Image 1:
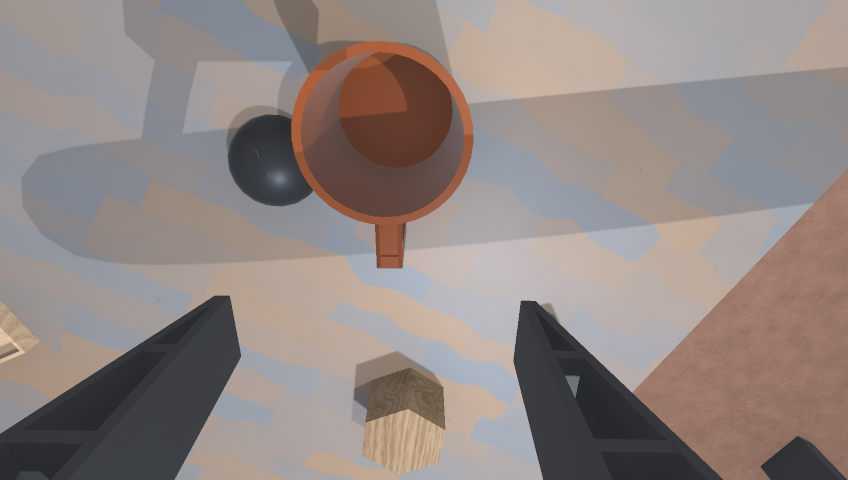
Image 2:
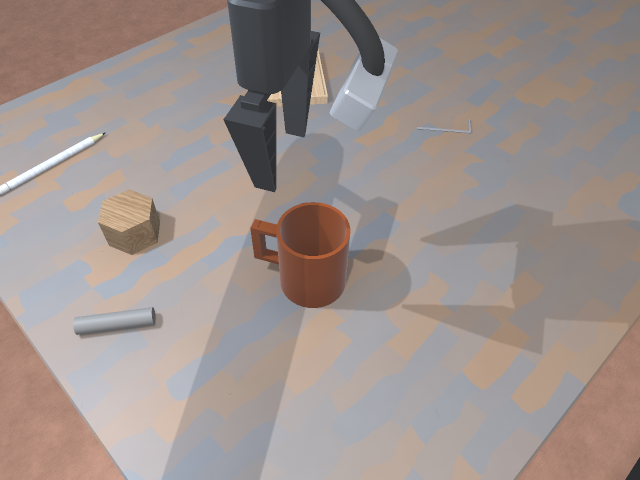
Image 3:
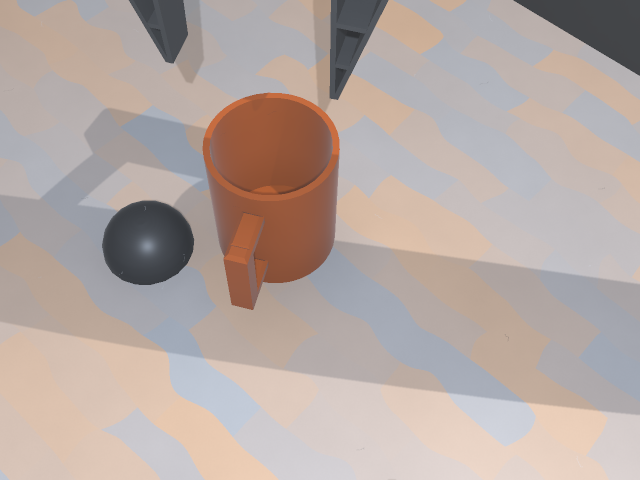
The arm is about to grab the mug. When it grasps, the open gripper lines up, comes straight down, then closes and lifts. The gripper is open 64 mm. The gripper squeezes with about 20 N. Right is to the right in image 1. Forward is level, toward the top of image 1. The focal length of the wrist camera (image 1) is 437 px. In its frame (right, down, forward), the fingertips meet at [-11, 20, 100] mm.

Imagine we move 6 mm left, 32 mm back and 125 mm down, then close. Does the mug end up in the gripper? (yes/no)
yes

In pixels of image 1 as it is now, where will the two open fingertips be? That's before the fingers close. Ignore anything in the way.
[330, 235] and [454, 237]
